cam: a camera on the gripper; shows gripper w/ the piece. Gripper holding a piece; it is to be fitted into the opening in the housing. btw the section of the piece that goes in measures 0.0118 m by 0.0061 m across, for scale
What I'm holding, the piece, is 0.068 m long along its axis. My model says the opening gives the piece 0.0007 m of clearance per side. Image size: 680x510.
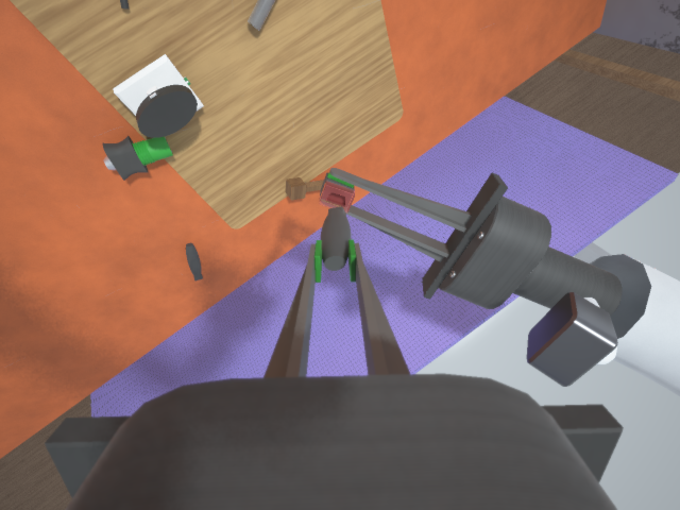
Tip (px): (336, 211)
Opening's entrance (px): (336, 199)
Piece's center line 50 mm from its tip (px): (335, 246)
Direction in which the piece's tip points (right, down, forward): [0.00, -0.44, 0.90]
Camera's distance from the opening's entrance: 22.8 cm
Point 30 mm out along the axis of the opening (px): (336, 222)
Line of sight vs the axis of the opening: 25.7°
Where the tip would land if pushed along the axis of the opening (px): (336, 200)
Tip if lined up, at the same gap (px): (336, 211)
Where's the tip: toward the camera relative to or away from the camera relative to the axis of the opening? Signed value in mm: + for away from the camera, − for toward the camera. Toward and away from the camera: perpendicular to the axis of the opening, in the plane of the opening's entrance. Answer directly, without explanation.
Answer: 0
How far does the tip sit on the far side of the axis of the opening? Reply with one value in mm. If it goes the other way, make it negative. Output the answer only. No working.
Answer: 0
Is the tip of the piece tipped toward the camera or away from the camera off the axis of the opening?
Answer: Away
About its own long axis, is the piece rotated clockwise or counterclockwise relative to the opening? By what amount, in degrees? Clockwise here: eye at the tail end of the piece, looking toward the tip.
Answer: Counterclockwise, 30.9°
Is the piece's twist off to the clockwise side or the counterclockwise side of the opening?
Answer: counterclockwise
